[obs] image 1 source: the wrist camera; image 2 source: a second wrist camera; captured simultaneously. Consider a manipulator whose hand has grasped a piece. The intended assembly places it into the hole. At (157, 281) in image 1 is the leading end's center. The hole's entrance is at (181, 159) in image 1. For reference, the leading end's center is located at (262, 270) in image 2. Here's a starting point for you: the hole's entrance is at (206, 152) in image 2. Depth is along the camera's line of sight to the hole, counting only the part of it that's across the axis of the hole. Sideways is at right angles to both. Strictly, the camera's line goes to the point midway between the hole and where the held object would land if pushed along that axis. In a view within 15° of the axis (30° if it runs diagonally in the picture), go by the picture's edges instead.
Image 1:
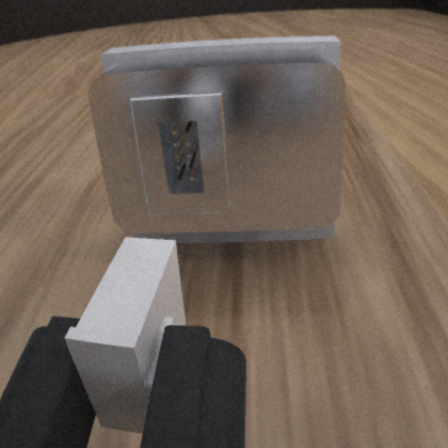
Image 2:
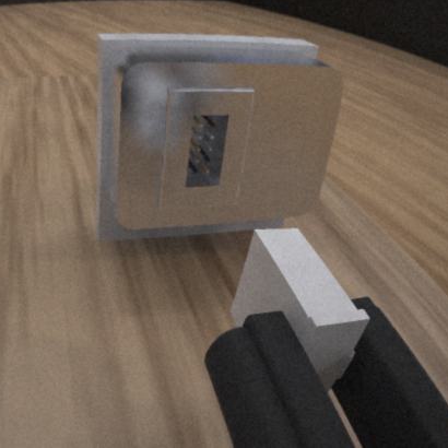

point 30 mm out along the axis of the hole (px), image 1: (155, 232)
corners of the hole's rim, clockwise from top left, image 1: (158, 122), (196, 120), (204, 193), (168, 194)
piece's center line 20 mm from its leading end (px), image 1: (124, 369)
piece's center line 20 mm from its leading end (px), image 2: (306, 351)
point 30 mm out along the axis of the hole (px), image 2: (260, 223)
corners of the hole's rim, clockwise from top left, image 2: (193, 115), (228, 114), (218, 185), (185, 187)
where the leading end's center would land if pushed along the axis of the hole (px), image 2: (203, 178)
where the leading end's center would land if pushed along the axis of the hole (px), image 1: (185, 185)
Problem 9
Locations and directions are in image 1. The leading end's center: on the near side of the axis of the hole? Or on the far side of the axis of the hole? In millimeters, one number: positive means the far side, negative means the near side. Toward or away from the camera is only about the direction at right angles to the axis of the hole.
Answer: +6
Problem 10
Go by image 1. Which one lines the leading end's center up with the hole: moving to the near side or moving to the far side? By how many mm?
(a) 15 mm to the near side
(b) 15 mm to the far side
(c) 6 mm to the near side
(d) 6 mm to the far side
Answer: c
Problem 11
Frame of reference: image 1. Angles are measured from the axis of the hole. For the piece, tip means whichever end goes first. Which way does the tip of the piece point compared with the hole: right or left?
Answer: Right
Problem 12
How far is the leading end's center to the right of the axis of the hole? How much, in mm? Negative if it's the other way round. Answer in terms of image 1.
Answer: +3
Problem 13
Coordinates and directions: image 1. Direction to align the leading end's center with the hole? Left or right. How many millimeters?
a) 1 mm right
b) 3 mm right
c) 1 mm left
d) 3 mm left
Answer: d
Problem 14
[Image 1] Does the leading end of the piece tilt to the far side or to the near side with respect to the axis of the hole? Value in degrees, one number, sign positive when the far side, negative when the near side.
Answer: +1
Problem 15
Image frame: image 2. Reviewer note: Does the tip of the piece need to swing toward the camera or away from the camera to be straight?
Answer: The tip needs to swing 4° toward the camera.
